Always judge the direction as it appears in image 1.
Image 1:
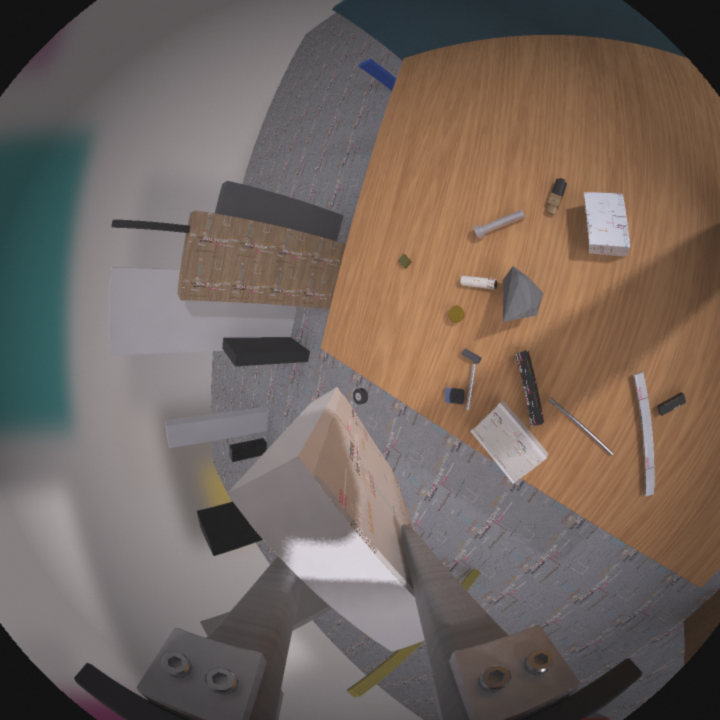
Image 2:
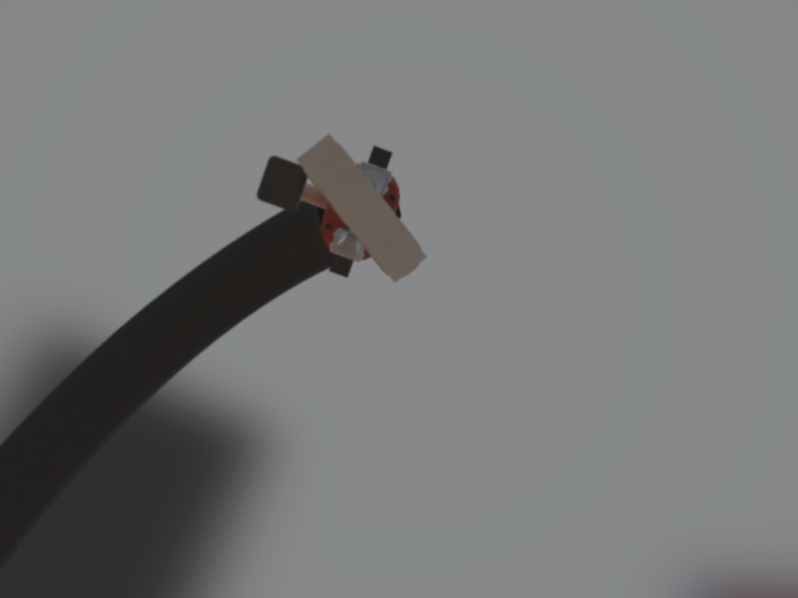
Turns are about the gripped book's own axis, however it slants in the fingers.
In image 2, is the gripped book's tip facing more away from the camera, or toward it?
toward

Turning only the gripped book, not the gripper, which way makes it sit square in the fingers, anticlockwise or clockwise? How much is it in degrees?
31° clockwise
